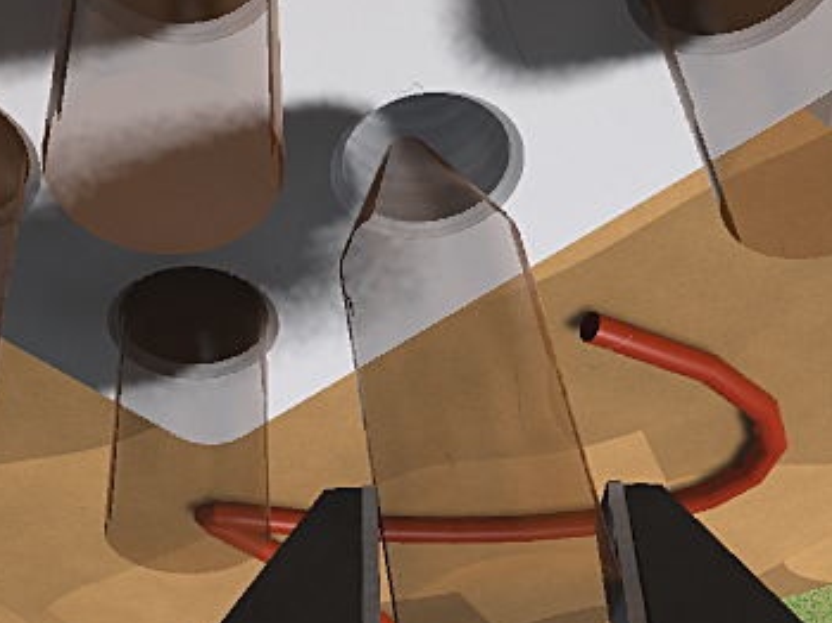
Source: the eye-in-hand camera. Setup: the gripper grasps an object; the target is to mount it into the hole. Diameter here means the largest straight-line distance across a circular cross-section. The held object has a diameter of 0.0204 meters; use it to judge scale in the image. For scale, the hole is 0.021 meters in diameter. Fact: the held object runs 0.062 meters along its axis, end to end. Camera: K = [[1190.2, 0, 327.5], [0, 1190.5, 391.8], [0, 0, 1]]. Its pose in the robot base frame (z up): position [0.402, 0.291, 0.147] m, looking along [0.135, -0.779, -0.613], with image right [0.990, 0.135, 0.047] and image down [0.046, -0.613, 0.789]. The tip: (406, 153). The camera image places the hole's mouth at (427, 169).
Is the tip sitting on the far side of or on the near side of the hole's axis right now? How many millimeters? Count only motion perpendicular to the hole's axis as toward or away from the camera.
4.4 mm to the near side
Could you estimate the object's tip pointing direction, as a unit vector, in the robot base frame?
[-0.06, -0.02, -1.00]
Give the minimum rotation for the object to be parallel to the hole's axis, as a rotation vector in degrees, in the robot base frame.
[1, -3, 0]
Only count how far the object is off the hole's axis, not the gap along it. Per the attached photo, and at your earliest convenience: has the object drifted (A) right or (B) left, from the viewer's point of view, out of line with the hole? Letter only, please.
B
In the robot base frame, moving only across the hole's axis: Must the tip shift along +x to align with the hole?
Yes
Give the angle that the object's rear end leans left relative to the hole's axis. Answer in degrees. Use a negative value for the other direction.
-4
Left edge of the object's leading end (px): (385, 157)
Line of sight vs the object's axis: 42°
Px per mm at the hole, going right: 8.1
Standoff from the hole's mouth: 1.5 mm
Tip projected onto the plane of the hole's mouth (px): (405, 145)
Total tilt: 4°
